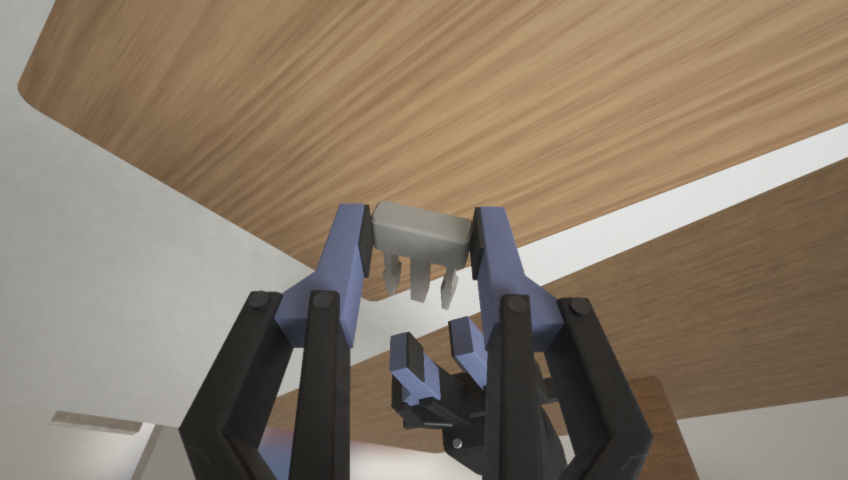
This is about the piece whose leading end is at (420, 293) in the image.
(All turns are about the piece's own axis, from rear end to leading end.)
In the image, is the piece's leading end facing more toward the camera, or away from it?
Away

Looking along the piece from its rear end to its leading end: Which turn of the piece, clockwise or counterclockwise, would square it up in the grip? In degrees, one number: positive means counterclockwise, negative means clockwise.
16
